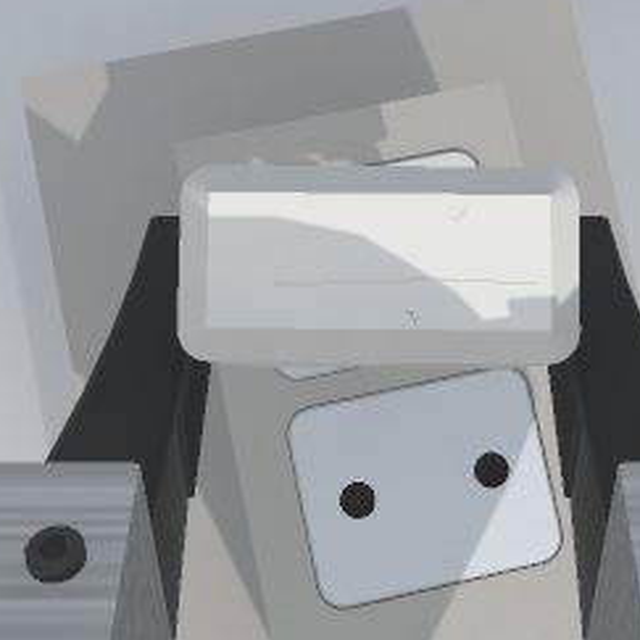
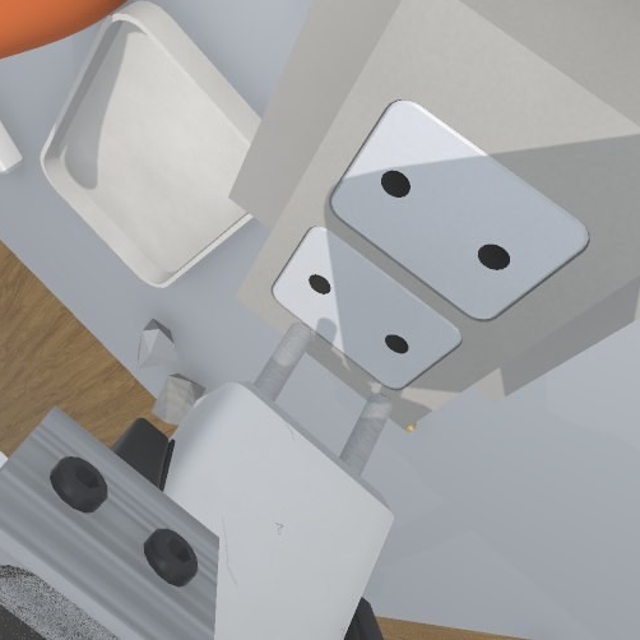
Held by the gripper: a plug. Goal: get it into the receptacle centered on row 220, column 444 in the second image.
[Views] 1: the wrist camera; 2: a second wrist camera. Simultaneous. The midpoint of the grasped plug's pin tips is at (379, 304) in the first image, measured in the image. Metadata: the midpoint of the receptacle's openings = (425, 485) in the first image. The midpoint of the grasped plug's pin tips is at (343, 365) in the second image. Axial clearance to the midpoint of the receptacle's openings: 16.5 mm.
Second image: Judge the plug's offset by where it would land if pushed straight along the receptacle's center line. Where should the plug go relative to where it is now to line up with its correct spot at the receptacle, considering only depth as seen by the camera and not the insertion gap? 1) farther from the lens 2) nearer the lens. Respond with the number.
2
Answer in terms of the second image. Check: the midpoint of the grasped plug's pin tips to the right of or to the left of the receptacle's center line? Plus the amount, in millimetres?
0.1 mm left
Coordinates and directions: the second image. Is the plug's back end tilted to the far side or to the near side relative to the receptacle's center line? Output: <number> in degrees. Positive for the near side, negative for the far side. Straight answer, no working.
-1
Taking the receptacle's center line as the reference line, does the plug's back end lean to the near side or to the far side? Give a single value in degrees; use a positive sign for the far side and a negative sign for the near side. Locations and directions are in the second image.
+1
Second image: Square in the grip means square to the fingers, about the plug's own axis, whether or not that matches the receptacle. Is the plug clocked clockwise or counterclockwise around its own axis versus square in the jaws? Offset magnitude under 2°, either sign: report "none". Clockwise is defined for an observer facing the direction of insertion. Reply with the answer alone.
none
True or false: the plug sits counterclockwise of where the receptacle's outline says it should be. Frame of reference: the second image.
False.
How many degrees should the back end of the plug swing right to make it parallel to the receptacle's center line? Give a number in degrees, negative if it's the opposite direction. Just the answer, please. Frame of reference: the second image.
-5
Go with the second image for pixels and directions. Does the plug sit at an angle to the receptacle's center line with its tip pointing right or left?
left
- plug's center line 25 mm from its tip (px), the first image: (379, 291)
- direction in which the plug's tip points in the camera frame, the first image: [0.00, 0.12, 0.99]
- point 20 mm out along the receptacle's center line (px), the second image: (389, 299)
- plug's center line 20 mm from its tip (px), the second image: (291, 457)
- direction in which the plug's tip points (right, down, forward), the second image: [0.49, -0.67, 0.56]
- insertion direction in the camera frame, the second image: [0.56, -0.62, 0.56]
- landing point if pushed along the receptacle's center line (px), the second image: (384, 305)
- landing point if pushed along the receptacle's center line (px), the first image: (369, 312)
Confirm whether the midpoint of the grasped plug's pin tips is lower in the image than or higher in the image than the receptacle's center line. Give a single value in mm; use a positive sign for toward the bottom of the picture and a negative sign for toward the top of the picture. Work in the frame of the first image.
-23.7
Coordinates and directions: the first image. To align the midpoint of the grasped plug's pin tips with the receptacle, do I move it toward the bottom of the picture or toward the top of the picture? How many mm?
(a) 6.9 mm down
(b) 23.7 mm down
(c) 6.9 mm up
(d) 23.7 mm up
b
